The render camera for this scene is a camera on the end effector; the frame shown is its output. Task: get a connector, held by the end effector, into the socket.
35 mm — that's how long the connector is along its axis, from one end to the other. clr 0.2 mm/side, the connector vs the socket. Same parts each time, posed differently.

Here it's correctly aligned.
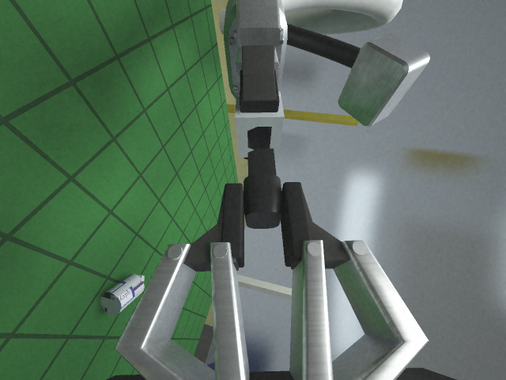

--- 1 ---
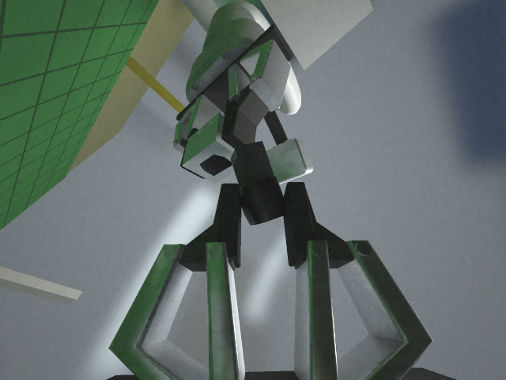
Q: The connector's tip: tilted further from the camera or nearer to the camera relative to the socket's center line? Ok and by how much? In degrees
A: nearer, 22 degrees
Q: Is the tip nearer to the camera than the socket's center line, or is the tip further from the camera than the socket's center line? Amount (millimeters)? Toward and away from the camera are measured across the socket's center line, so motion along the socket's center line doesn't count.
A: nearer, 20.8 mm
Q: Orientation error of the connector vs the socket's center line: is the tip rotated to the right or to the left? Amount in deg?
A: left, 20 degrees
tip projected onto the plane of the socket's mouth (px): [244, 141]
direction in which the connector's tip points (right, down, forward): [-0.31, -0.94, 0.11]

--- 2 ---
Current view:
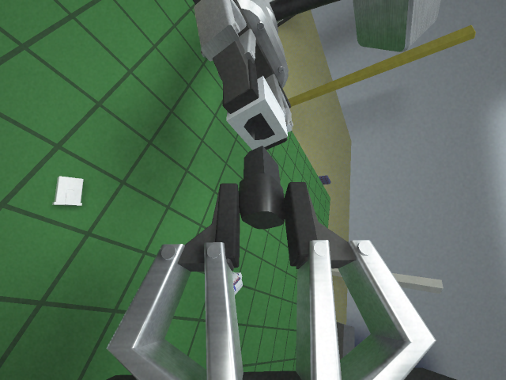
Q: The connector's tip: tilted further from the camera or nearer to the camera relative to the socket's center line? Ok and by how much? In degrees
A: 0 degrees
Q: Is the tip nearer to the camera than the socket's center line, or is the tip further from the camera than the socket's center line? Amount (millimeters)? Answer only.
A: 0.0 mm
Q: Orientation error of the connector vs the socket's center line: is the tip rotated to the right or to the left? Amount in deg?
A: 0 degrees
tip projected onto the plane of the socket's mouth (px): [258, 129]
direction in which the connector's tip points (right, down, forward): [-0.02, -0.85, 0.53]

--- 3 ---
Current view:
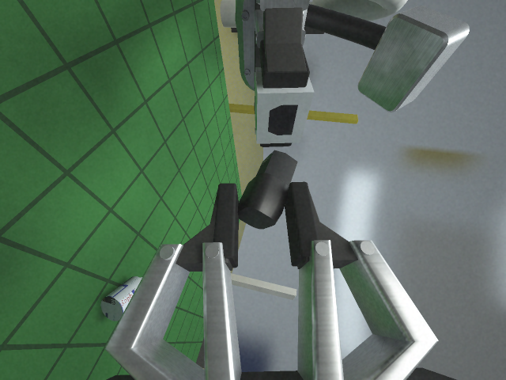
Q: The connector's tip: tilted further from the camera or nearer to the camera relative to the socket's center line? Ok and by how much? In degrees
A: further, 6 degrees
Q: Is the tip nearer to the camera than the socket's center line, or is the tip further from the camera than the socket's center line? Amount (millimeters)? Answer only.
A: further, 13.9 mm
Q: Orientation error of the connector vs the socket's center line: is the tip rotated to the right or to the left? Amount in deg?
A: right, 22 degrees
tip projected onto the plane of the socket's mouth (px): [275, 142]
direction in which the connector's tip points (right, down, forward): [0.36, -0.79, 0.50]
